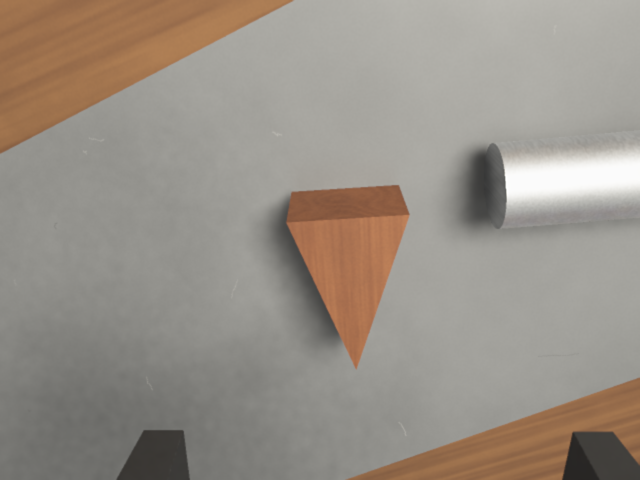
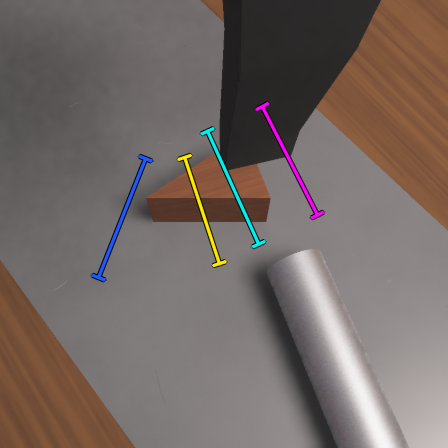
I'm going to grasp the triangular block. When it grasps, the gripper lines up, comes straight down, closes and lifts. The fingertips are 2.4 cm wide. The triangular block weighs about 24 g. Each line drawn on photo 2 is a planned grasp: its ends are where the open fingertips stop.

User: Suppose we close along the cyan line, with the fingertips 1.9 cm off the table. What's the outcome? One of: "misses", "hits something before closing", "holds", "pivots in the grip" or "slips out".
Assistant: holds
